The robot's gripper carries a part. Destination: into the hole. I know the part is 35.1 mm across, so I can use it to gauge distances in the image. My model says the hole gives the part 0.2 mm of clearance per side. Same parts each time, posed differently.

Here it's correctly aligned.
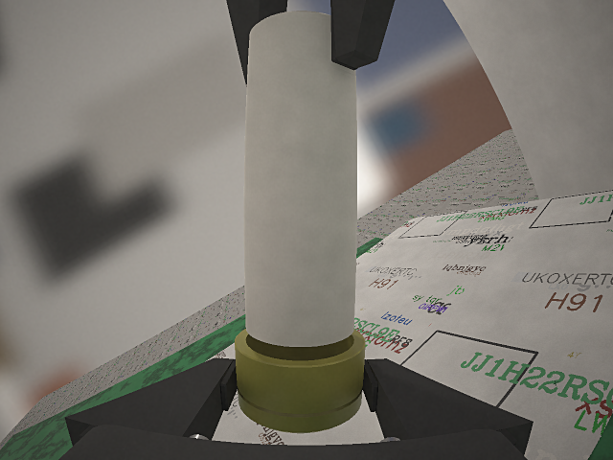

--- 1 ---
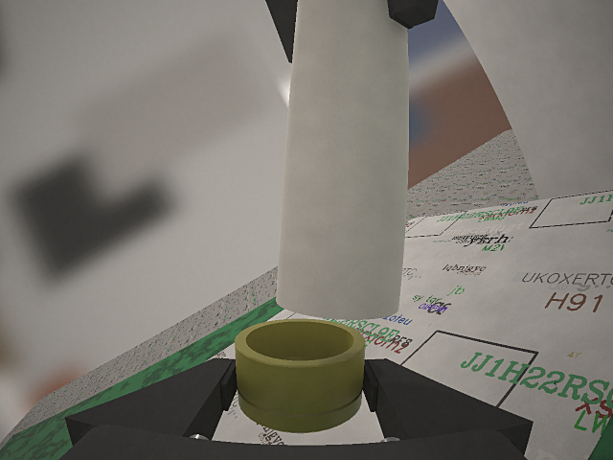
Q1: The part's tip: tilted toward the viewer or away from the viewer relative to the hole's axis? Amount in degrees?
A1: Toward, 3°

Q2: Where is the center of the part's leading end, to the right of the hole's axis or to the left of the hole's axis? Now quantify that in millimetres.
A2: Right, 11.3 mm

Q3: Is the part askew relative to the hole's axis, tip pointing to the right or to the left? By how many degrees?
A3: Left, 3°
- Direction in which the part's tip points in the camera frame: [-0.06, 1.00, 0.02]

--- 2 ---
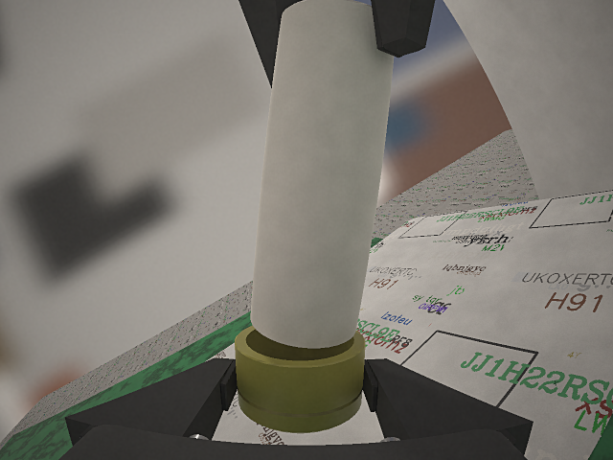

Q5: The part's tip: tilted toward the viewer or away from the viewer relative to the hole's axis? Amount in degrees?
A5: Away, 8°

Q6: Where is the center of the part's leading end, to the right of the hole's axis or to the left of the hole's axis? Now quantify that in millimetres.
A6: Right, 1.2 mm

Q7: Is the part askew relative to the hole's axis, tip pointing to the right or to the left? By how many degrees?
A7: Left, 6°
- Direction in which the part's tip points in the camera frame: [-0.11, 0.97, 0.20]

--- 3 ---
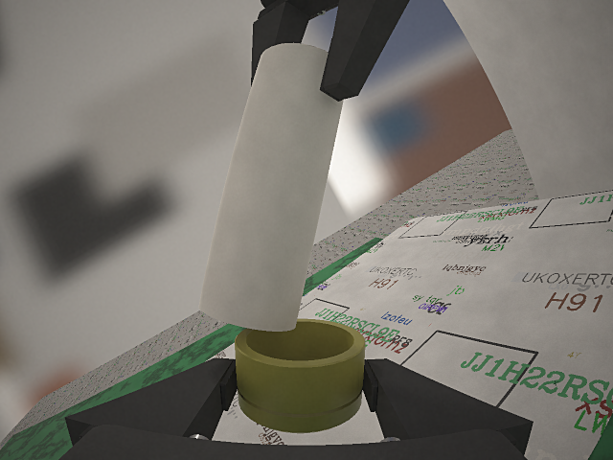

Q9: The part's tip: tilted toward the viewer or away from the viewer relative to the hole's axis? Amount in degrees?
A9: Toward, 6°

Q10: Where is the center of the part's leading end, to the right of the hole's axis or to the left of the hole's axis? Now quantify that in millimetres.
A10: Left, 17.9 mm

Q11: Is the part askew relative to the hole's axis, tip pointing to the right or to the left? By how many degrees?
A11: Left, 12°
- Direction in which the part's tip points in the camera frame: [-0.21, 0.98, -0.06]
